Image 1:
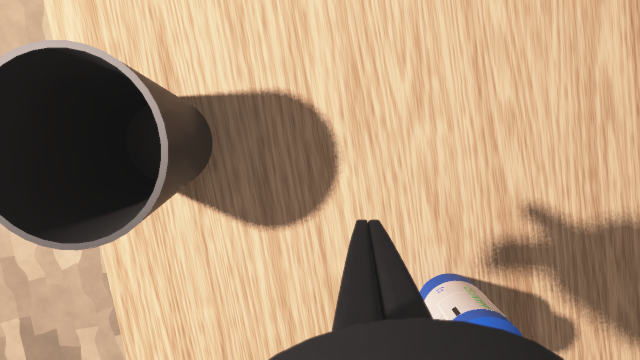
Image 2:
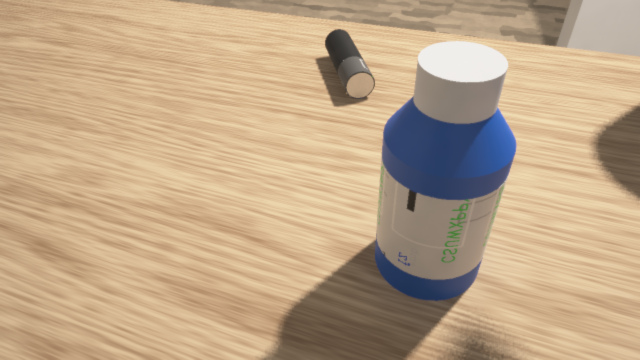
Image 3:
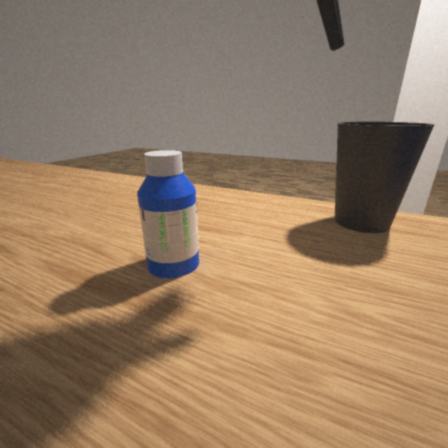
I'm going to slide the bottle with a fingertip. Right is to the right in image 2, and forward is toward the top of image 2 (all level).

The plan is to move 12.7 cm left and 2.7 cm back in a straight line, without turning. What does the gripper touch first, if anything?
Nothing
